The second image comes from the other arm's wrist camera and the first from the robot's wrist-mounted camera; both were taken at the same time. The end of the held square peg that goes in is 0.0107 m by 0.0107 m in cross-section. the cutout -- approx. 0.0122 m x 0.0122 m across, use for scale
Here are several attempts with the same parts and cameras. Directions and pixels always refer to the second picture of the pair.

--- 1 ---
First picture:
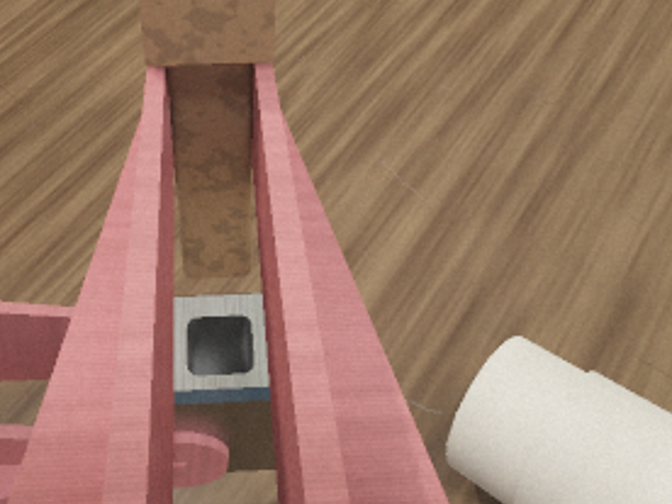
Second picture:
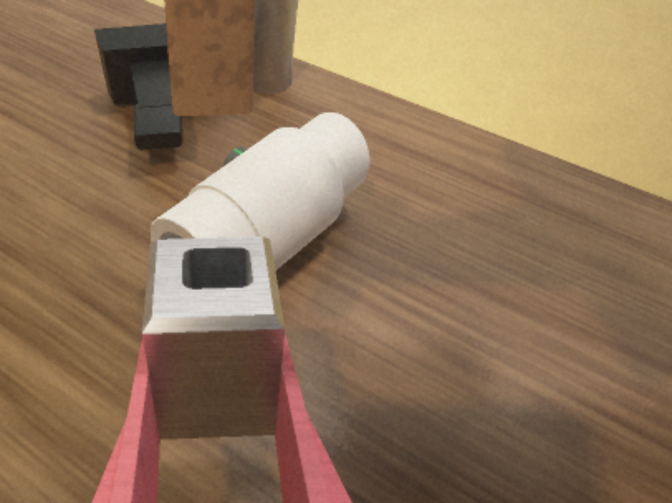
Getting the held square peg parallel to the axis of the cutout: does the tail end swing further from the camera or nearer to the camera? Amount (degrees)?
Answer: 0 deg
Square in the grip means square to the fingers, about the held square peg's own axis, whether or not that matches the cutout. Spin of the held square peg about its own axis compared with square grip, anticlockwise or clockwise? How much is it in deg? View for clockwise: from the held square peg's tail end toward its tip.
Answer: 0 deg
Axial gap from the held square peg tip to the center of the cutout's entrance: 27.6 mm

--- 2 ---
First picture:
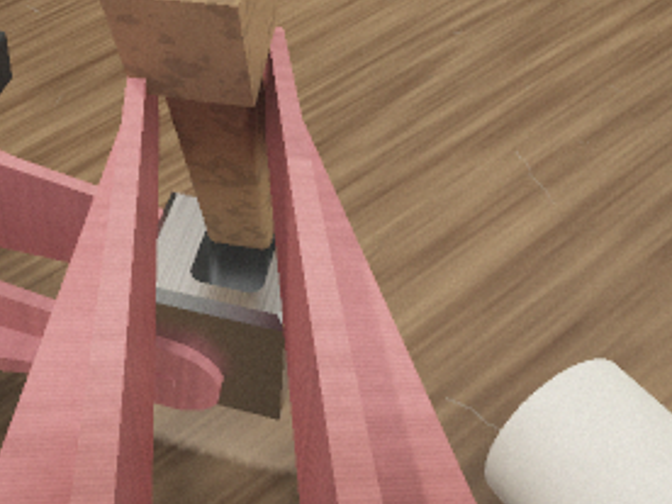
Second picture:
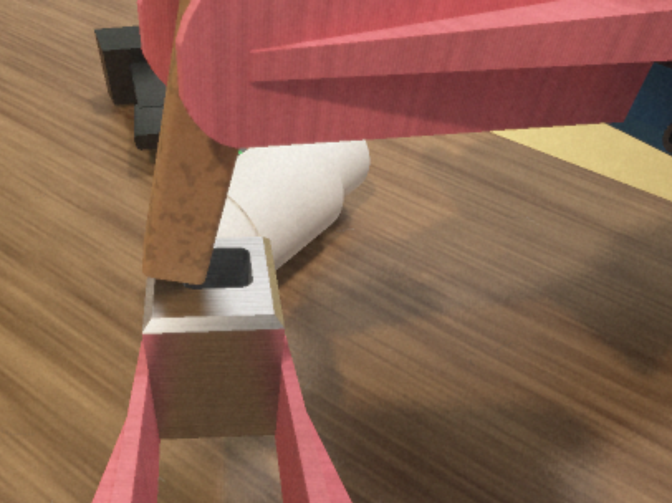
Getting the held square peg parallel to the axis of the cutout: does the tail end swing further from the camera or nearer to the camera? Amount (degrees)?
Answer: Further, 3 deg
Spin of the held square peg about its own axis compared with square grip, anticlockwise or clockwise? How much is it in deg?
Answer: Clockwise, 16 deg
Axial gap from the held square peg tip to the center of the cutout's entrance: 1.6 mm
